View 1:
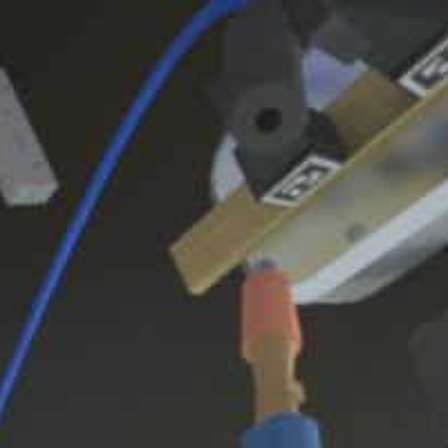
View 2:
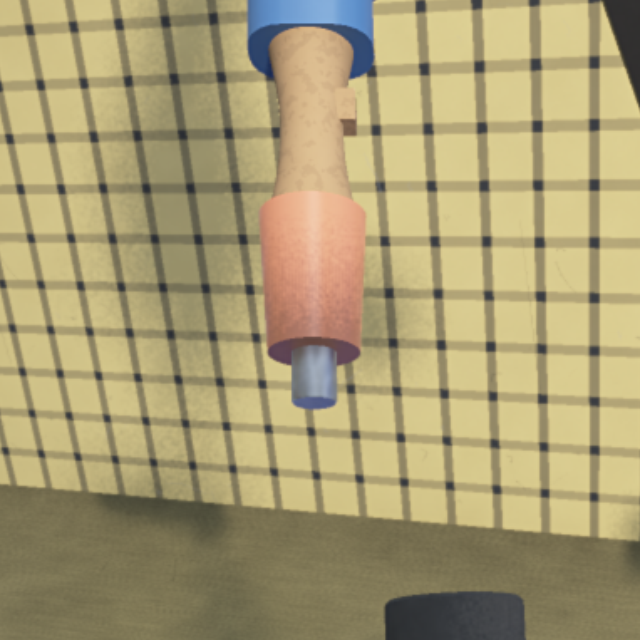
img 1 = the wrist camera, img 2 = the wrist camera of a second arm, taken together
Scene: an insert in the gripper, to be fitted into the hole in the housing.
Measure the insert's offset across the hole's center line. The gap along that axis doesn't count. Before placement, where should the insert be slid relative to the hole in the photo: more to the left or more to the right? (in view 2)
It should be slid more to the right.

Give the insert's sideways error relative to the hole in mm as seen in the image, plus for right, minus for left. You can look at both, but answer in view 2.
-12.1 mm

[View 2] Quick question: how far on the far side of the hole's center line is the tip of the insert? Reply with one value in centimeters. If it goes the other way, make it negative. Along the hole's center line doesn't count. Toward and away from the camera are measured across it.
-1.00

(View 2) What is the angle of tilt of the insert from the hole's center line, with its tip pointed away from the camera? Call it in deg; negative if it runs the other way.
0.0

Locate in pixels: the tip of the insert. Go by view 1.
(264, 267)

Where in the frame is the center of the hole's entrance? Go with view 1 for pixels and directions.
(268, 120)

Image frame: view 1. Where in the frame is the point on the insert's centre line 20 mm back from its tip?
(272, 359)

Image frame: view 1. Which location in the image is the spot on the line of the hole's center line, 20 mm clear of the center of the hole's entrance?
(277, 208)

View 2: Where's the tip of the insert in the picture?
(314, 403)

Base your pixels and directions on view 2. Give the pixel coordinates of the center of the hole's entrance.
(454, 599)

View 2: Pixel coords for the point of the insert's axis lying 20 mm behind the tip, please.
(312, 191)

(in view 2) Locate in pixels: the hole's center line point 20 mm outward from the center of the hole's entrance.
(446, 394)

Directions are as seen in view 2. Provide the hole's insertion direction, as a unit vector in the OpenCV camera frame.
[0.04, 0.98, -0.21]

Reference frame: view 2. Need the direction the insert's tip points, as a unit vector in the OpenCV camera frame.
[0.04, 0.98, -0.21]

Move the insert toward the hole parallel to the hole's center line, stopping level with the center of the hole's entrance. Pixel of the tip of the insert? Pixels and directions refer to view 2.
(316, 590)

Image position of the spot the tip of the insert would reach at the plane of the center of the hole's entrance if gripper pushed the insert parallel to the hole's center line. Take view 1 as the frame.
(259, 200)

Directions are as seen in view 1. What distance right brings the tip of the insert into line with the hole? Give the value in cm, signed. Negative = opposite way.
0.28

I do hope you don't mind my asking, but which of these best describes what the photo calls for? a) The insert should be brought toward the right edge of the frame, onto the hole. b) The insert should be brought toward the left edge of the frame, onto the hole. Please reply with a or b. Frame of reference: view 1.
a

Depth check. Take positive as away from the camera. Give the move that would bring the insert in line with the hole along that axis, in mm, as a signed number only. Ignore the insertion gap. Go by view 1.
-15.4

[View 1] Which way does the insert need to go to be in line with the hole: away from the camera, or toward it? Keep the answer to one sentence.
It needs to go toward the camera.
